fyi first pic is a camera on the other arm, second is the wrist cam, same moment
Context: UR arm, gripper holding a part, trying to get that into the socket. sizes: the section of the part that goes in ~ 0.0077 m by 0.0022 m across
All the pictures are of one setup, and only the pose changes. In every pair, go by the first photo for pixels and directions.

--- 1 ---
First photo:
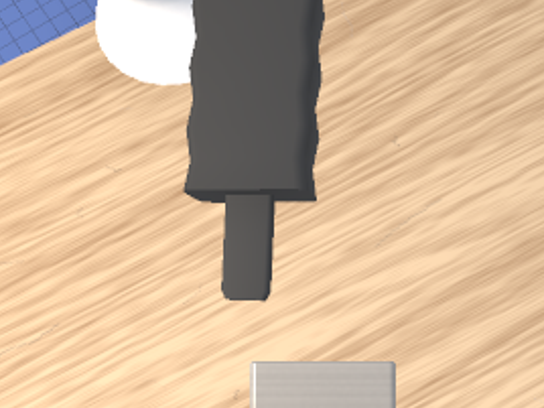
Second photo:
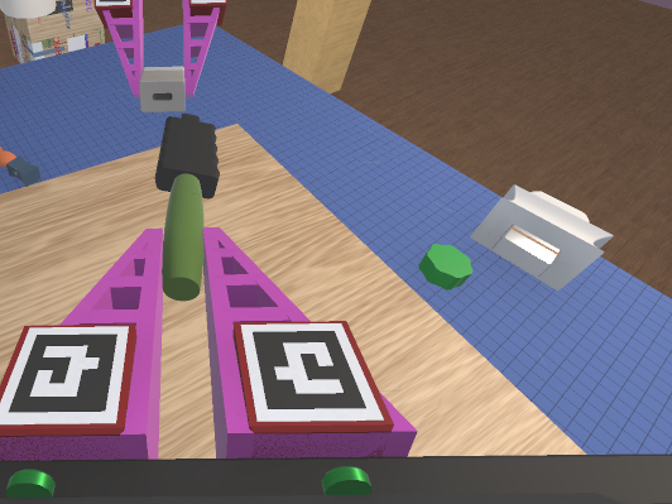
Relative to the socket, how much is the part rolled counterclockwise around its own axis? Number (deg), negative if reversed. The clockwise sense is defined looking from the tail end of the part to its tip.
-11.6

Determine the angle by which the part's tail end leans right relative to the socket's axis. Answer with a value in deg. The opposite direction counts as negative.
2.5

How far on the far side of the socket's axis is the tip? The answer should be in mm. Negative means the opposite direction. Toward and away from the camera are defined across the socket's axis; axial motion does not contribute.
6.4

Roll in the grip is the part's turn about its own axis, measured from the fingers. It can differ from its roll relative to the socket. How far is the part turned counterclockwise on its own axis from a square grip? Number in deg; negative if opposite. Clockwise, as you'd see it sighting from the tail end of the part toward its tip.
-11.6

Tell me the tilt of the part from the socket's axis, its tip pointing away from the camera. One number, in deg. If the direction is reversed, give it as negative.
1.0
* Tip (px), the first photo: (245, 300)
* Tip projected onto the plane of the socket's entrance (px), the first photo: (245, 360)

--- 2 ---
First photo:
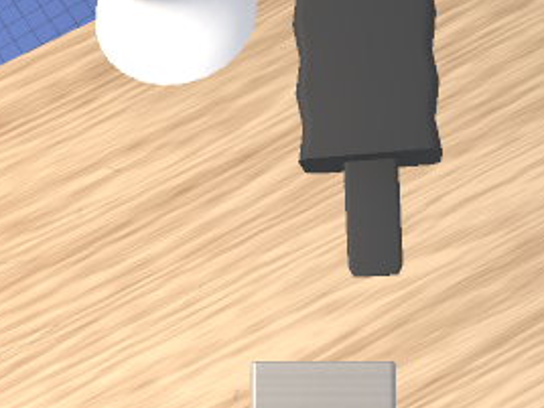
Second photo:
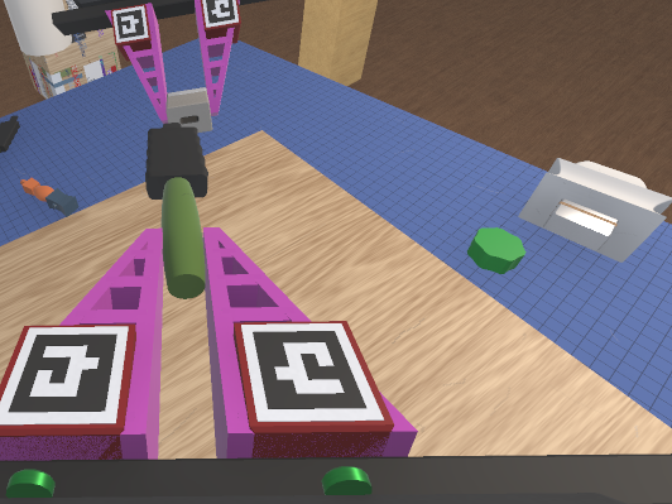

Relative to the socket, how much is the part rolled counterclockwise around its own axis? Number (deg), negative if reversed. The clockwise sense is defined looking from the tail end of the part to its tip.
-7.9

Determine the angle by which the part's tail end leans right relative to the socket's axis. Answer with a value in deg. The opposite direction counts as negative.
-2.5

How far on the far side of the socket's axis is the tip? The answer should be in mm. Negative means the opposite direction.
-3.0

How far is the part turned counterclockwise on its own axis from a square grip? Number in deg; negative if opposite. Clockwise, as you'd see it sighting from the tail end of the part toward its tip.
0.0

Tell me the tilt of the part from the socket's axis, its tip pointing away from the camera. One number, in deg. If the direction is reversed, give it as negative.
1.5
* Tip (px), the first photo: (376, 275)
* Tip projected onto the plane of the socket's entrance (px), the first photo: (376, 360)

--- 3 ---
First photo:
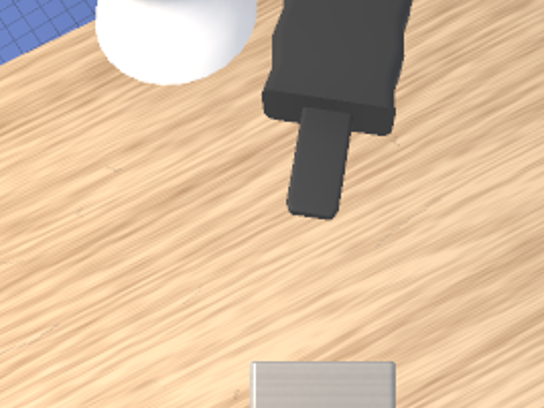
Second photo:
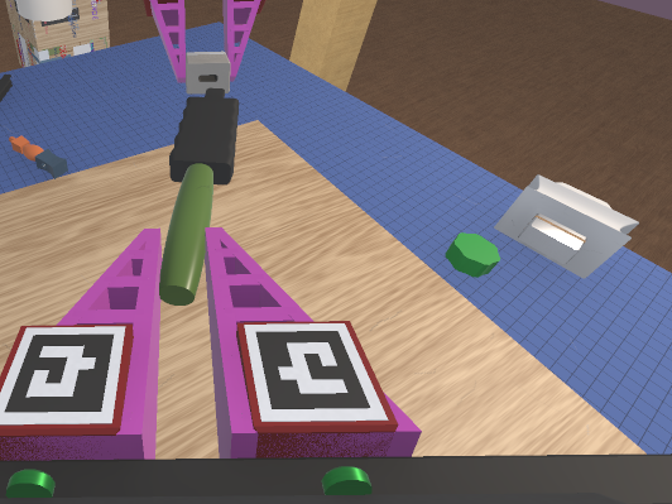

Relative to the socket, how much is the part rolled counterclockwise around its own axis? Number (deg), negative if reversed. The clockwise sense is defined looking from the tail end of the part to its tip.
0.0

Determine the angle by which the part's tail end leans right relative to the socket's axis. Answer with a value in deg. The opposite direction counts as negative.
9.0

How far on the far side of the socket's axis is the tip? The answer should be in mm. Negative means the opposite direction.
-0.6

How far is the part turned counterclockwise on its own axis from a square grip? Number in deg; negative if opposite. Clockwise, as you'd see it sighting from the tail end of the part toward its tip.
0.6

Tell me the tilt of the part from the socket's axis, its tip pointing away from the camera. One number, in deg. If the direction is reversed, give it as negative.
-8.1
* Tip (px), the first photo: (310, 215)
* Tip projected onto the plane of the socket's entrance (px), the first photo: (310, 360)

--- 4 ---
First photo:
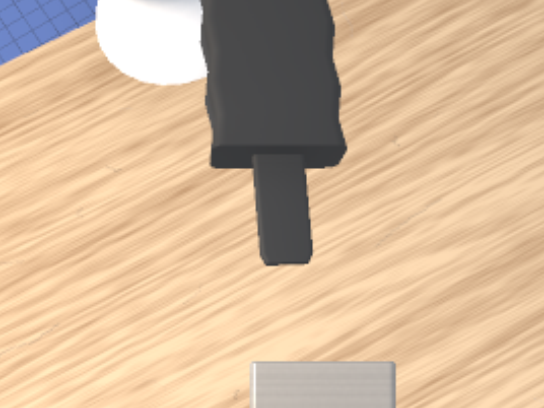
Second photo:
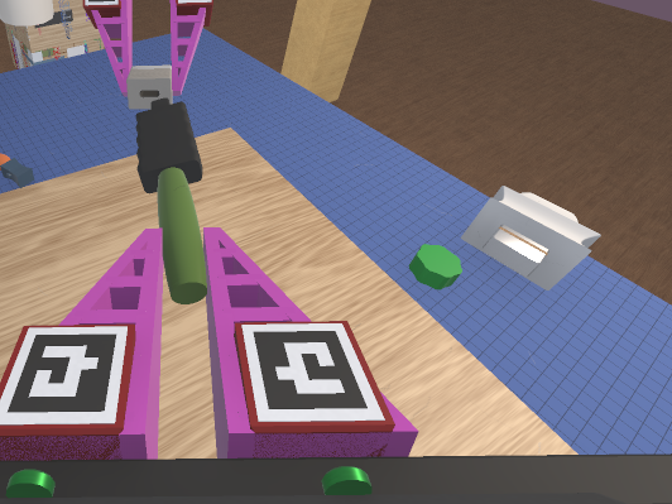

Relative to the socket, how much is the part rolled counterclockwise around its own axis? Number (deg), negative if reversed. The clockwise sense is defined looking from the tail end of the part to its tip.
12.2

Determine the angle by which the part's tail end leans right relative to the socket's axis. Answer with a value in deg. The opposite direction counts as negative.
-5.1

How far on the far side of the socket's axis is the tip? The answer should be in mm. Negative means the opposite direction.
-0.8

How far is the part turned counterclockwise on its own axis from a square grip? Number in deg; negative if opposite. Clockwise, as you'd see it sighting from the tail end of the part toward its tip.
12.0

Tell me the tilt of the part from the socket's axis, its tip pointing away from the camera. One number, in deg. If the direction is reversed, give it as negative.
-5.3
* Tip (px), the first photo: (287, 263)
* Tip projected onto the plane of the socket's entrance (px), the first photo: (287, 360)

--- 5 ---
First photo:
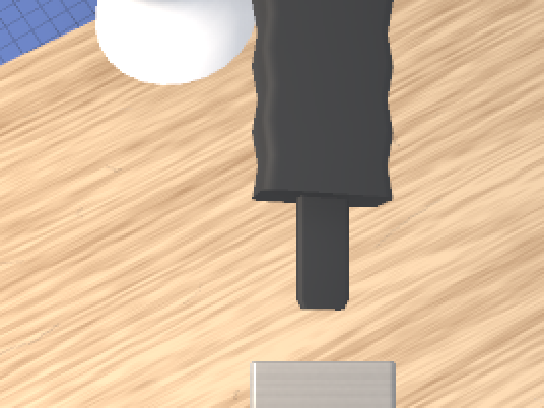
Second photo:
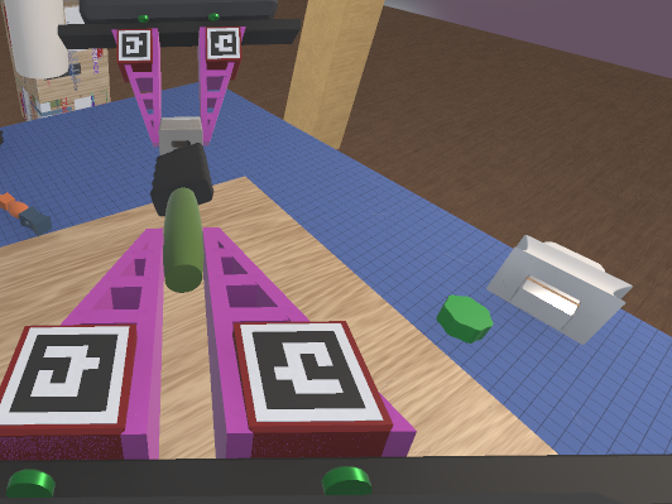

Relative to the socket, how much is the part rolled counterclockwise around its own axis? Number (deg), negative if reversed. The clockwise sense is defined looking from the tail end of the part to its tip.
18.5

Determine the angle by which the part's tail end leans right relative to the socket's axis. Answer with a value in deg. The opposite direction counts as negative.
0.0

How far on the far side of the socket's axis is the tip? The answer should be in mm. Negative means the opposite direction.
0.0

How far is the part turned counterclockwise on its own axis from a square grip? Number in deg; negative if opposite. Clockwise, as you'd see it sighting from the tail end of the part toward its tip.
18.5

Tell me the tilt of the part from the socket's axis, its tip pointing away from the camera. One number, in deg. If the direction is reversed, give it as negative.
2.5
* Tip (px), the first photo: (322, 309)
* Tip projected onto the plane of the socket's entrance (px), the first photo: (322, 360)

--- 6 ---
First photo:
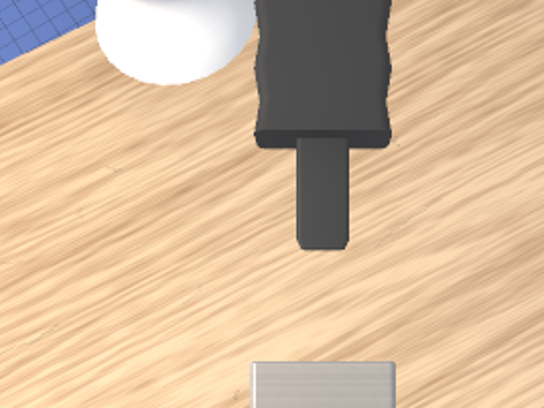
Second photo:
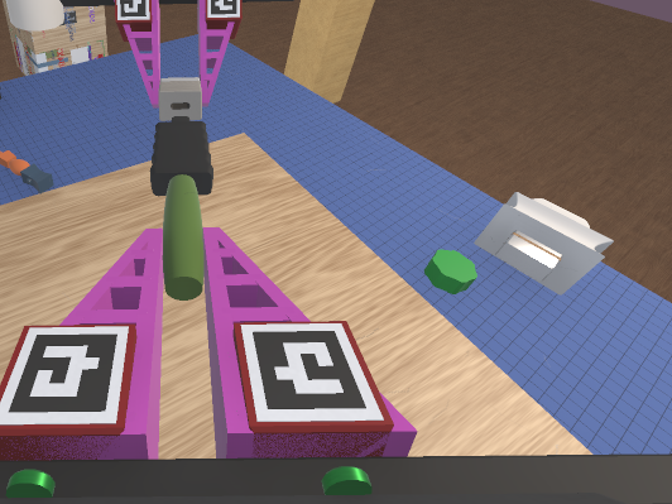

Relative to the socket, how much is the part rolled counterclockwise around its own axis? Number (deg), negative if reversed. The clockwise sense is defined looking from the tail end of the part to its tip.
0.0

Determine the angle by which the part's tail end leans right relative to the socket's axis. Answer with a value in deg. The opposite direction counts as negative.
0.0

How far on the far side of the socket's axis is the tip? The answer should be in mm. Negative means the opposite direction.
0.0

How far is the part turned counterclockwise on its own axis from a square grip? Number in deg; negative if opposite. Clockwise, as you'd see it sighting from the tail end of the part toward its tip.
0.0

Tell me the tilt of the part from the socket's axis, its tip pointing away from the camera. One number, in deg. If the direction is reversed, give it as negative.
0.0
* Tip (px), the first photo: (322, 249)
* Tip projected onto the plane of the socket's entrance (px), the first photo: (322, 360)
